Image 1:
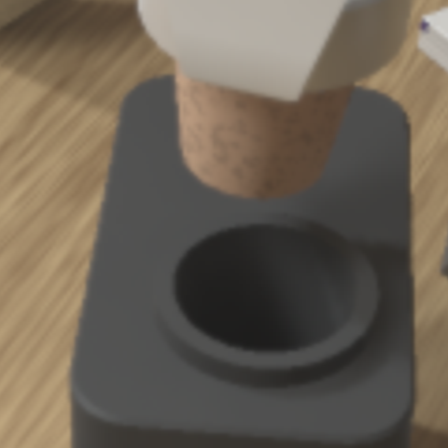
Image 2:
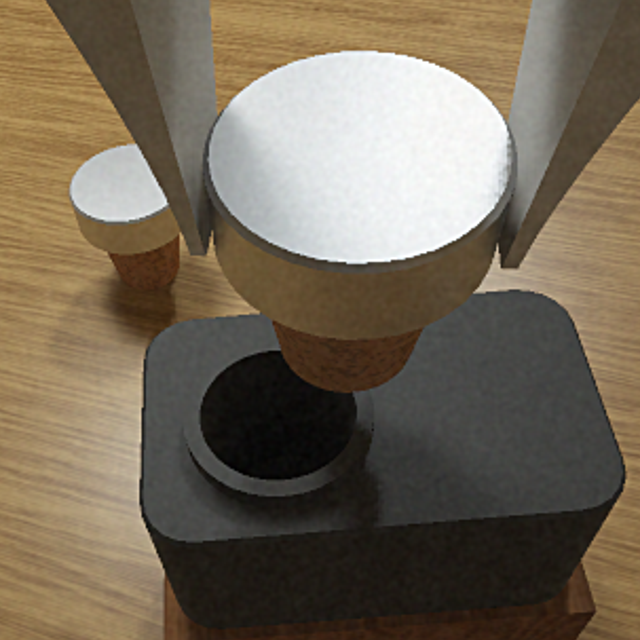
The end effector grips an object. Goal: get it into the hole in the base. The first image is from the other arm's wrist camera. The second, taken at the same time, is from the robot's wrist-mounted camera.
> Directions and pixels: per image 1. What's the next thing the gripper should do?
Tilt the object's top 4 degrees to the left, pivoting on its bottom. Shift the object 3.2 mm to the right and 14.3 mm nearer to the camera. Then push it straight in.
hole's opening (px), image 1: (265, 285)
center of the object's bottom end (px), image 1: (253, 152)
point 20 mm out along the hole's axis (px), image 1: (270, 199)
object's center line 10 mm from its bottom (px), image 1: (259, 107)
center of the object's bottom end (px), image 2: (345, 335)
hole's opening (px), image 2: (277, 411)
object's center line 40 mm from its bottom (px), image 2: (355, 177)
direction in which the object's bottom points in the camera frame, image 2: [0.06, 0.51, 0.86]
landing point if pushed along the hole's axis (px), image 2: (344, 391)
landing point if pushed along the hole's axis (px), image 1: (250, 230)

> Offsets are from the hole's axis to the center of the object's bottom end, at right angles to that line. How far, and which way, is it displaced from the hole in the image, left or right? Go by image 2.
14.0 mm right

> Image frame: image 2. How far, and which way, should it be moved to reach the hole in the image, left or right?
14.0 mm left
